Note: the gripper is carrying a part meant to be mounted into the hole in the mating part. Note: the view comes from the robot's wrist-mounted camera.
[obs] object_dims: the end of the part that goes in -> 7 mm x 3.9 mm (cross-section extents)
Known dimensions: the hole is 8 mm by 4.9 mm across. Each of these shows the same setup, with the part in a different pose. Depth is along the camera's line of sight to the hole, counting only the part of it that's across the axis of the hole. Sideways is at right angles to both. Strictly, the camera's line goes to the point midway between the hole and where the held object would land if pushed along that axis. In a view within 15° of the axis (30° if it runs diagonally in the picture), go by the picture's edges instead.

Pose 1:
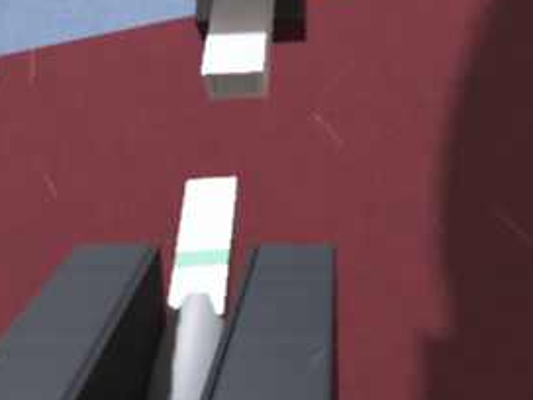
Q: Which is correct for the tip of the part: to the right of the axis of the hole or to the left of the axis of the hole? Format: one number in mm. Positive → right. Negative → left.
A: -1.4
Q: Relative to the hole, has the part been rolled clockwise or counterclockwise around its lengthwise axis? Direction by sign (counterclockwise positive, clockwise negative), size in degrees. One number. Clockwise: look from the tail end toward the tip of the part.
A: +1.2
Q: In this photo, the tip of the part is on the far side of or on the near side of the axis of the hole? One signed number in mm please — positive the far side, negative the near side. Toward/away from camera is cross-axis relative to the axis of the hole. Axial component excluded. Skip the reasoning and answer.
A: -5.9
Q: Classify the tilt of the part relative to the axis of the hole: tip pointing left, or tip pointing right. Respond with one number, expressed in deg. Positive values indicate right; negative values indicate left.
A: 0.0
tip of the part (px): (214, 185)
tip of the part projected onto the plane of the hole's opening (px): (229, 62)

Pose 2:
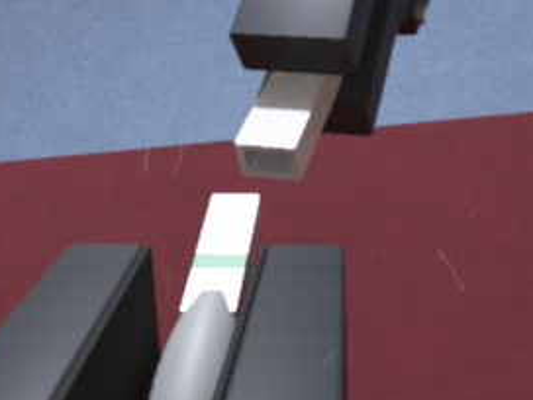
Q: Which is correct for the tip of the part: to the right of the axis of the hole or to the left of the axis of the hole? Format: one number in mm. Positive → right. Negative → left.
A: -1.6
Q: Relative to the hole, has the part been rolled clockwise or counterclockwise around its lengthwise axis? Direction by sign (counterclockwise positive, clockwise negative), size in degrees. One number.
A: -4.5
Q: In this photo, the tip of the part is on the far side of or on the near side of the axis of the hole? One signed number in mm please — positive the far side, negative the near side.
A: -1.5
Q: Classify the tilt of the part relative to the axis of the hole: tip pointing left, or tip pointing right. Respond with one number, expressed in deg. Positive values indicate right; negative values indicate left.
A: -9.6
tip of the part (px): (237, 202)
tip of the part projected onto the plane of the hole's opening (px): (262, 152)

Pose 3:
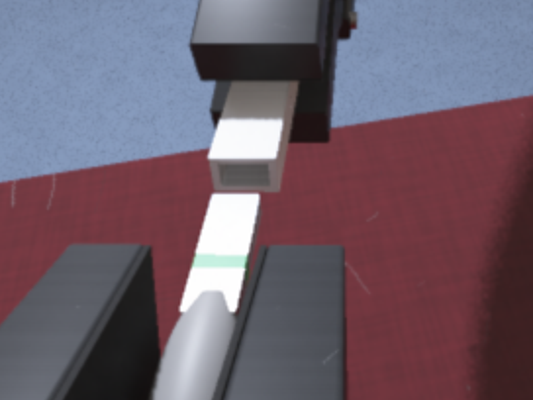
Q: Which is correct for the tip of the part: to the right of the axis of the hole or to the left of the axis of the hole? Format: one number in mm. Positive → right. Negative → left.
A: 0.0
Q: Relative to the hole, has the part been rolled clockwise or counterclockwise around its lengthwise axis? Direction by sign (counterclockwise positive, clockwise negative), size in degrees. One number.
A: 0.0
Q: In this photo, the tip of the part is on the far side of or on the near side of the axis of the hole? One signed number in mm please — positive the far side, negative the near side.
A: 0.0
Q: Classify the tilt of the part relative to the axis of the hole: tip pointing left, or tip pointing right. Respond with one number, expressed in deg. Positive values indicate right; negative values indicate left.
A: 0.0
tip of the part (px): (237, 202)
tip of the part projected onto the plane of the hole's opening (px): (244, 175)

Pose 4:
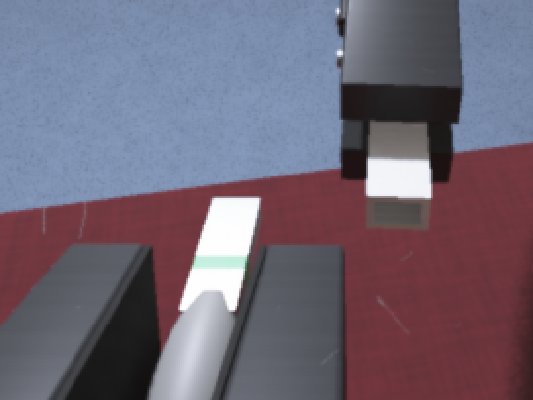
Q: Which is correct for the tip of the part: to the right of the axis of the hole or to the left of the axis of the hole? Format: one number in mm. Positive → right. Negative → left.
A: -25.6
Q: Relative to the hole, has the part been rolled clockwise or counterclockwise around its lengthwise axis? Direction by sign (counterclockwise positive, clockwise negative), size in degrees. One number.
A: +2.6
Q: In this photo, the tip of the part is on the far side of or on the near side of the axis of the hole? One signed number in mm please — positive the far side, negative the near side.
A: -4.2
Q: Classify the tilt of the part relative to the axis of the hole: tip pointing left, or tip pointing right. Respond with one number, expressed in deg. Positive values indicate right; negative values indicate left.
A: 0.0
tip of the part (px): (237, 206)
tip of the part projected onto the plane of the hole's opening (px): (245, 178)

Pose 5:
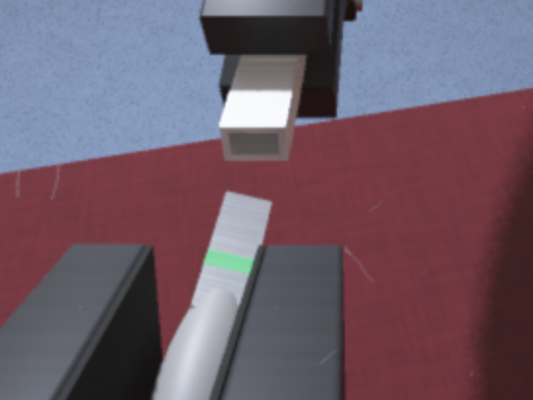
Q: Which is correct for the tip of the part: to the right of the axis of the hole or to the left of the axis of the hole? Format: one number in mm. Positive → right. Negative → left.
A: +1.0
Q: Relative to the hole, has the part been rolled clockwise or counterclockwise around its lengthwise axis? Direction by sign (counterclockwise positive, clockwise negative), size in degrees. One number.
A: -16.8
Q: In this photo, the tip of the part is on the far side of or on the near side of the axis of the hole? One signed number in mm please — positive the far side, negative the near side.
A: +3.3
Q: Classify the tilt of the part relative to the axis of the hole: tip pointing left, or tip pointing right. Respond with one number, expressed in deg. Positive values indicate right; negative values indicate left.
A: +1.9
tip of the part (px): (246, 204)
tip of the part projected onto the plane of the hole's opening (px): (257, 160)
